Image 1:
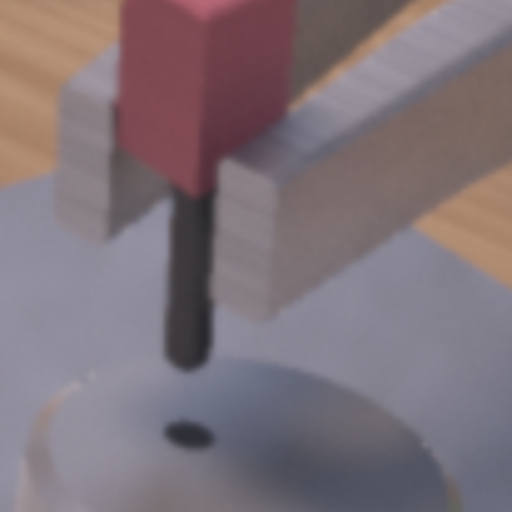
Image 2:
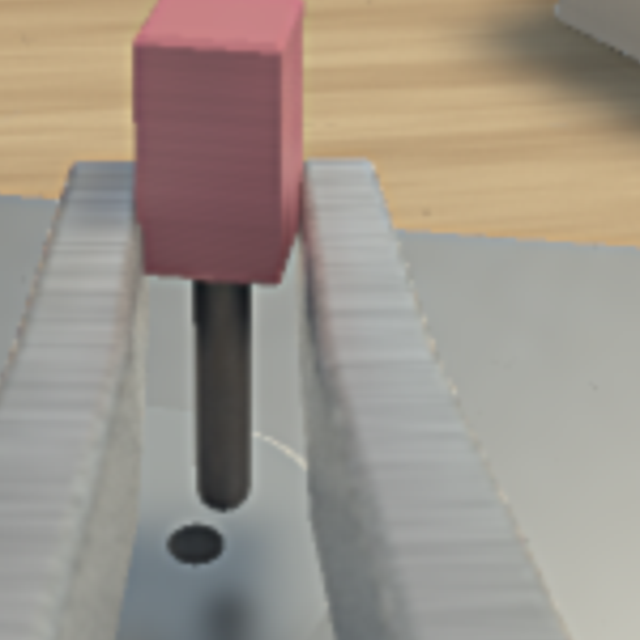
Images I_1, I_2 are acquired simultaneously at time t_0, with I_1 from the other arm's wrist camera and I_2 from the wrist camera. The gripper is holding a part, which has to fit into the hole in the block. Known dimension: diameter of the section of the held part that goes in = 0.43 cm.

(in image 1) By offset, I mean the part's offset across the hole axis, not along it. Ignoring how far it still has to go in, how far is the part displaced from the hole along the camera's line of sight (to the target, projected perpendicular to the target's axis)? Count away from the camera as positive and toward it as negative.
+2.3 mm
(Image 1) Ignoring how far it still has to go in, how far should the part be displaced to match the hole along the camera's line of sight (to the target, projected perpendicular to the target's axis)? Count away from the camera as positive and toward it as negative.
-2.3 mm
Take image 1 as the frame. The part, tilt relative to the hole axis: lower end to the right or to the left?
right
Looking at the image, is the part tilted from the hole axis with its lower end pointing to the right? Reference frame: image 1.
yes
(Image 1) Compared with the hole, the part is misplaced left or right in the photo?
Left
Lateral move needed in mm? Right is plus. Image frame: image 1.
1.3 mm
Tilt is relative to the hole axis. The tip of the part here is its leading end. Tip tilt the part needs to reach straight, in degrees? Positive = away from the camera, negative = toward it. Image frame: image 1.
-7°
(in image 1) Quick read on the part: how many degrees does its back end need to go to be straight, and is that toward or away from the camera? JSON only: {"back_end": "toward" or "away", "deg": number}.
{"back_end": "away", "deg": 7}
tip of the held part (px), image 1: (186, 366)
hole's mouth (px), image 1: (189, 435)
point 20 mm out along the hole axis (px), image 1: (226, 239)
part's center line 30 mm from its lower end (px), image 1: (203, 81)
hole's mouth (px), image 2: (195, 544)
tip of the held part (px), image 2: (223, 506)
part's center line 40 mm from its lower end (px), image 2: (220, 30)
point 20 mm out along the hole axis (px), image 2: (187, 356)
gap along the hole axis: 5.5 mm
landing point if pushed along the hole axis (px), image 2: (225, 555)
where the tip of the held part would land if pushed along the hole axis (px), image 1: (176, 419)
